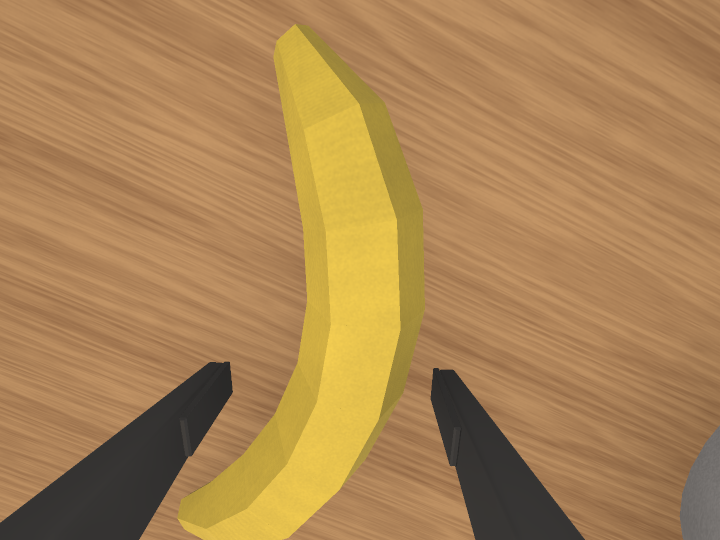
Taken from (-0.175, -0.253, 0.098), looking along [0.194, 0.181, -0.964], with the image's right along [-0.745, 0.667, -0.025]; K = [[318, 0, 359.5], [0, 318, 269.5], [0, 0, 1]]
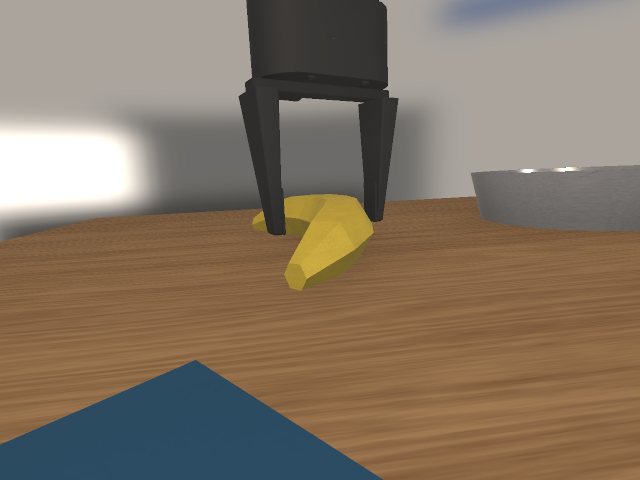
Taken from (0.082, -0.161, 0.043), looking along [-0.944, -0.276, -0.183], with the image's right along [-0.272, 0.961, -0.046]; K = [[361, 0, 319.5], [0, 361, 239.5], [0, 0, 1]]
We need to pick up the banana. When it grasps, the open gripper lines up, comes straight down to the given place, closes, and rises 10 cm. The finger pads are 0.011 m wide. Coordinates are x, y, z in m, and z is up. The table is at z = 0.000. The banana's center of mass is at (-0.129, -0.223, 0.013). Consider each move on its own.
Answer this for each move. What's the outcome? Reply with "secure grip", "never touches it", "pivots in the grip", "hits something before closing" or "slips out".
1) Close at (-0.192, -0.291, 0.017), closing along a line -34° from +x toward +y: never touches it
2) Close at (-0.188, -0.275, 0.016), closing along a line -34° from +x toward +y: slips out
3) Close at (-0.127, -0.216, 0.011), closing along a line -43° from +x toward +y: secure grip
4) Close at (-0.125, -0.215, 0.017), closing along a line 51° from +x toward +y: hits something before closing
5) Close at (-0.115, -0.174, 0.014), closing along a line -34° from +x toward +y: hits something before closing
